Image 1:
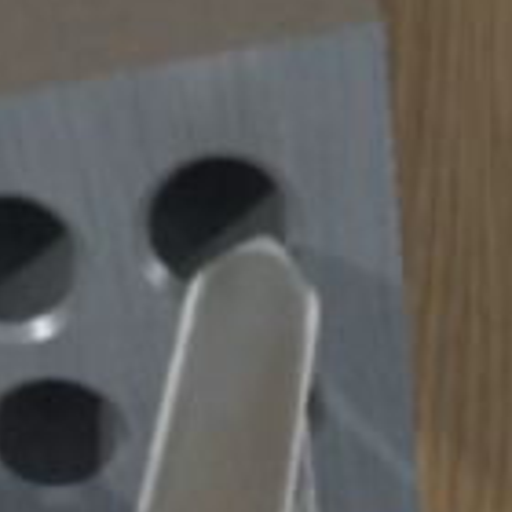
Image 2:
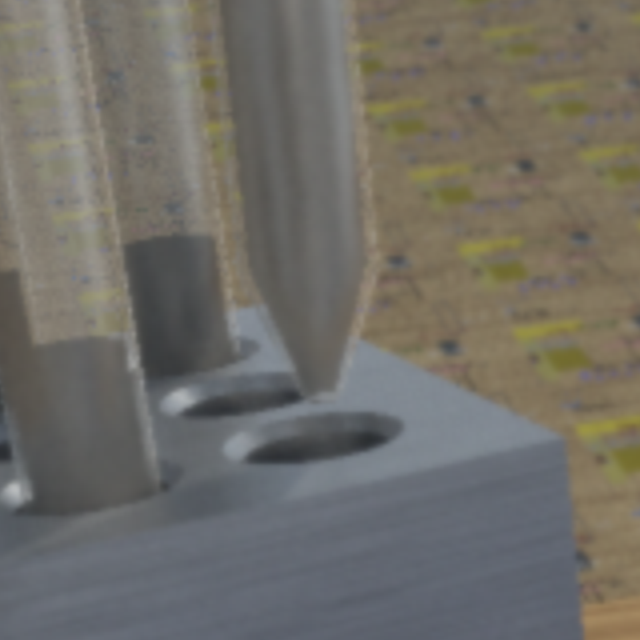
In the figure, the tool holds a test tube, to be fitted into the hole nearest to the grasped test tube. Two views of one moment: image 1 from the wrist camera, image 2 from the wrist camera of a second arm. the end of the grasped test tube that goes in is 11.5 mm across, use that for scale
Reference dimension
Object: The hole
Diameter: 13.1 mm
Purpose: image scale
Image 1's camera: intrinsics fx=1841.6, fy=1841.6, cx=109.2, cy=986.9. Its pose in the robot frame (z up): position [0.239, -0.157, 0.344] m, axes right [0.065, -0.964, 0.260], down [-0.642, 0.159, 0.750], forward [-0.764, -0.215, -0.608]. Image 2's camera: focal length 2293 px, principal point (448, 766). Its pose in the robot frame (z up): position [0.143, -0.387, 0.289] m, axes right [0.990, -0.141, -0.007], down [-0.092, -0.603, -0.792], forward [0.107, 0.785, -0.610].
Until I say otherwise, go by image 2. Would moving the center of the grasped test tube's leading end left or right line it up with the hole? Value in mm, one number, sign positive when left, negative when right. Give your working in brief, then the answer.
Tip at (322, 401), hole at (313, 437)
Gap along the axis ≈ 3.9 mm
Pushed straight in, it lands at (328, 446)
Its miss has a component of 13.2 px right
Scale that way ≈ 11.77 px/mm
Offset = 13.2 / 11.77 = 1.1 mm
Answer: 1.1
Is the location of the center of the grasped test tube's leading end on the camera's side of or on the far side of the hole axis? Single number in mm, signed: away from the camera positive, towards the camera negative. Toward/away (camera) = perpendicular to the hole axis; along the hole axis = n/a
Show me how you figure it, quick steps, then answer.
Image 2: tip at (322, 401), hole at (313, 437)
Image 1: tip at (263, 250), hole at (218, 232)
Let g be the gap along the axis, d the offset away from image 2's camera, and s the offset to the right in image 2
s ≈ 1.1 mm
In image 2 it looks 2.9 mm out along the axis: 0.97 g + 0.25 d = 2.9
In image 1 it looks 3.9 mm across the axis (right is positive): -0.98 d + 0.21 s = 3.9
Solving: g = 4.0 mm, d = -3.7 mm
Answer: -3.7
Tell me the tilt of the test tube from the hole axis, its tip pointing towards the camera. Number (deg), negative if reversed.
9
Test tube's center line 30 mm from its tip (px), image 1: (226, 446)
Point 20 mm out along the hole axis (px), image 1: (226, 366)
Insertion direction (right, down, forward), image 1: [0.00, -0.81, 0.59]
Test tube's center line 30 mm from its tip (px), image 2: (283, 26)
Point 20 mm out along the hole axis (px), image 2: (280, 202)
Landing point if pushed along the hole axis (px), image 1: (261, 226)
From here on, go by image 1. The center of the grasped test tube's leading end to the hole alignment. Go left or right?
Left
